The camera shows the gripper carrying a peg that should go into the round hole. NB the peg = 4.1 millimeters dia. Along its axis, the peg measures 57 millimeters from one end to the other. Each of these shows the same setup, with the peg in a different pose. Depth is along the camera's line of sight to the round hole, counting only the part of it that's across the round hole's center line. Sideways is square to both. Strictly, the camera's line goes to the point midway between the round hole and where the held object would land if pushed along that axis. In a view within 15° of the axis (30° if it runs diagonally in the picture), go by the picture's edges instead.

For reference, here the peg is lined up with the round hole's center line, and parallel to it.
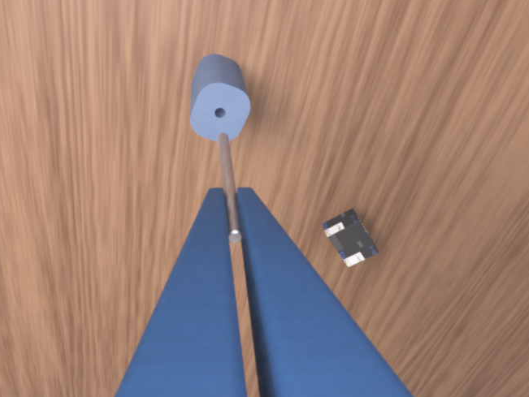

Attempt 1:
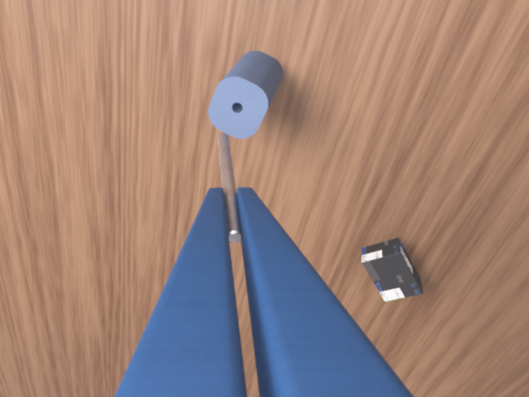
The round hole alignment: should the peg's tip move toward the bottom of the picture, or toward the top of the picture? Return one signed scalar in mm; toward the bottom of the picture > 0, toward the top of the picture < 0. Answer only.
-2.9
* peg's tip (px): (222, 137)
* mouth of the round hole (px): (237, 107)
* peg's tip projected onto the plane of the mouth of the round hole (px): (237, 114)

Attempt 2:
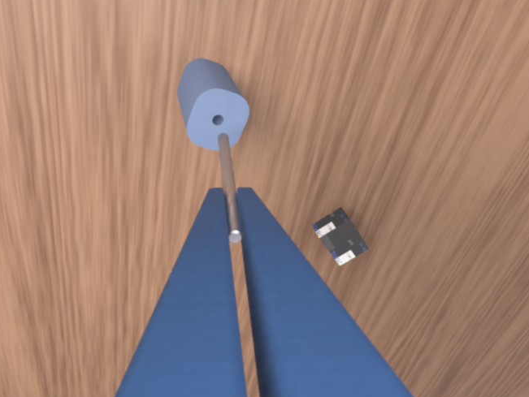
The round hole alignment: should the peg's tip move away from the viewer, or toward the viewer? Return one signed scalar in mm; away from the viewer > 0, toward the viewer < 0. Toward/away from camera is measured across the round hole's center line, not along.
-1.0
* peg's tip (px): (222, 137)
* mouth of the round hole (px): (217, 120)
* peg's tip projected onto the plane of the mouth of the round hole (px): (216, 123)

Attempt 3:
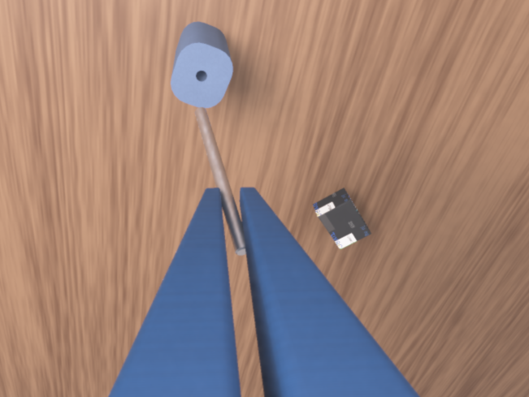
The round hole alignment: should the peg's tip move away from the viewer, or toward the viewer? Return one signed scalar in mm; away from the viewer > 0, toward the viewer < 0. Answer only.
-3.4
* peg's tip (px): (200, 111)
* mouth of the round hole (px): (201, 76)
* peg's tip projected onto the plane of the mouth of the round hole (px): (199, 84)

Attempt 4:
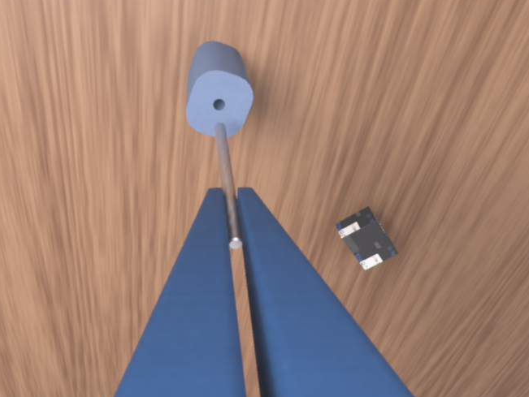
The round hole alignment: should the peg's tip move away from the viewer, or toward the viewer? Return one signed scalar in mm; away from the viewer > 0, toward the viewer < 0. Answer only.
-5.4
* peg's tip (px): (219, 126)
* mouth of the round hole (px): (219, 104)
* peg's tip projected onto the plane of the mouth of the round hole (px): (218, 118)

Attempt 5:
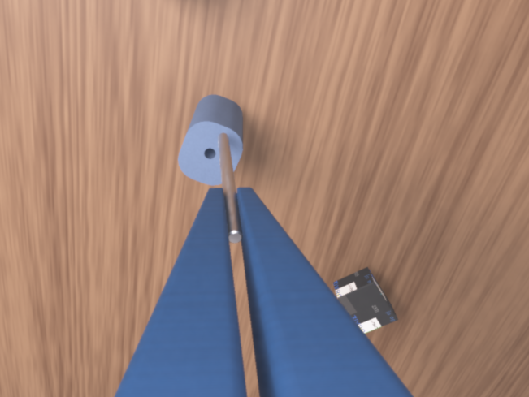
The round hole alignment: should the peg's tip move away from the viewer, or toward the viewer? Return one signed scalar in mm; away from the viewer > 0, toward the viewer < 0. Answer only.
8.6
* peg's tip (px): (222, 137)
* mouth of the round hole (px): (209, 153)
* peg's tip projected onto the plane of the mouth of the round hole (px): (223, 134)

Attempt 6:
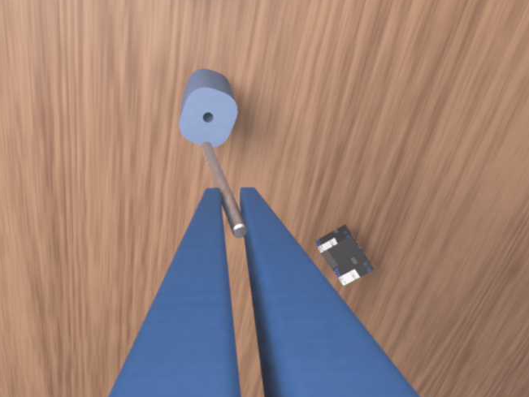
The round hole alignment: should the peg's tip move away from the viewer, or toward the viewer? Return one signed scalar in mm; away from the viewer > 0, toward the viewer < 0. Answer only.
-2.6
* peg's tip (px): (206, 146)
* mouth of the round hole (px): (208, 117)
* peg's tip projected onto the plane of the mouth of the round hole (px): (204, 123)

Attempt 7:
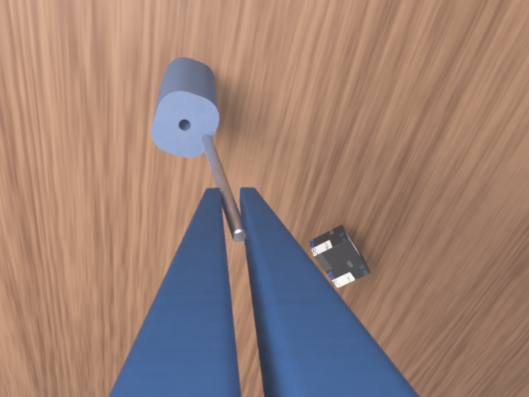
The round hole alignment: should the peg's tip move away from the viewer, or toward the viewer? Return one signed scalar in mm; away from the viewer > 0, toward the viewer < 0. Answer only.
-4.9
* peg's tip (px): (206, 139)
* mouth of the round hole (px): (184, 125)
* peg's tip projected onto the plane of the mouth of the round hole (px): (206, 137)
